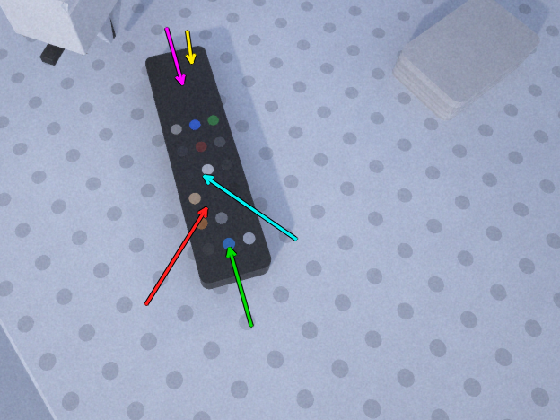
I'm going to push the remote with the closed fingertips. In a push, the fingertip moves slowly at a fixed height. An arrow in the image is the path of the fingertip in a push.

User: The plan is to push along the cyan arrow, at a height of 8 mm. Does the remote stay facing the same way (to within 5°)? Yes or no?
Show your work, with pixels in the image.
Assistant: The push goes from (295, 238) to (204, 176).
In the image, it goes mostly left.
The center of mass is at (203, 158).
The push's line passes below the center of mass.
Pushing left, below the center of mass, turns it clockwise.
Answer: No
